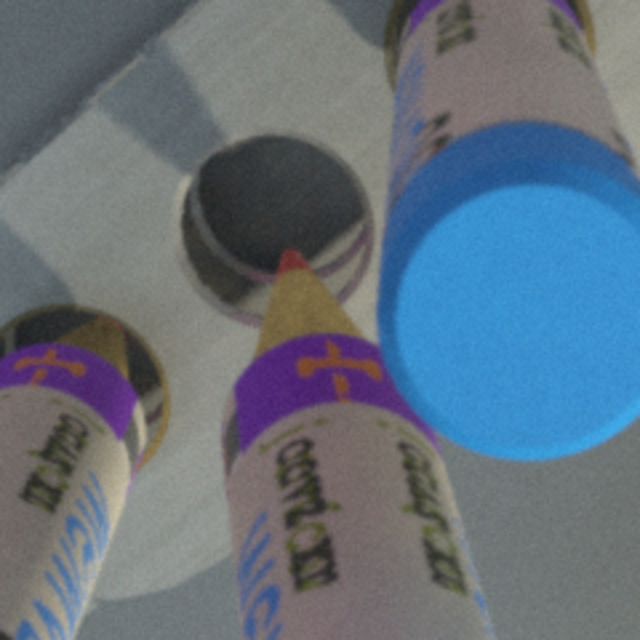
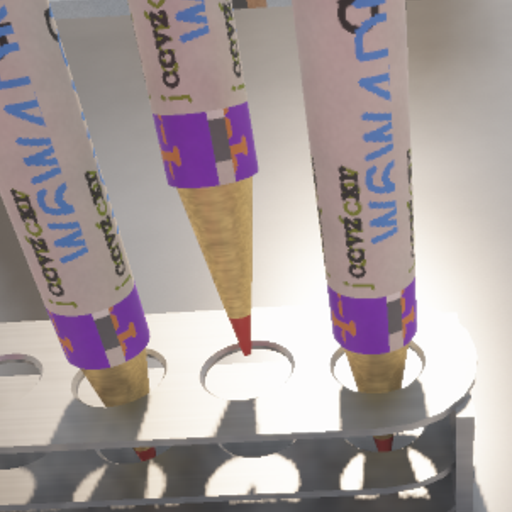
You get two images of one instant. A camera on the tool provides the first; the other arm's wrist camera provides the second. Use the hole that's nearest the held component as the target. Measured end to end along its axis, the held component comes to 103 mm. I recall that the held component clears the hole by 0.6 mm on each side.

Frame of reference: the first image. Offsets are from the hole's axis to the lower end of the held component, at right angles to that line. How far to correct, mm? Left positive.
2 mm
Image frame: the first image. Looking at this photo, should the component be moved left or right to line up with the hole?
It should be moved left.
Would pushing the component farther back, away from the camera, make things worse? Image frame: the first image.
Yes
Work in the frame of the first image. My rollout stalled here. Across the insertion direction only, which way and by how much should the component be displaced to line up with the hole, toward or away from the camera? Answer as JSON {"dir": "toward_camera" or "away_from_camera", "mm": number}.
{"dir": "toward_camera", "mm": 1}
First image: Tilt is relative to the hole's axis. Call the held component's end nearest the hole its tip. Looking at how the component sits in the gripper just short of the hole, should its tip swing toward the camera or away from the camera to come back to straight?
Its tip should swing 4° away from the camera.
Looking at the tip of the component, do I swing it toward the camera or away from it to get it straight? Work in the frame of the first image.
Away
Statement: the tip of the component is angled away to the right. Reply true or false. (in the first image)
false
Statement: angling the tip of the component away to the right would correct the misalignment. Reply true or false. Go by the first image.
true
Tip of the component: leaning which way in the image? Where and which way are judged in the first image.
Left
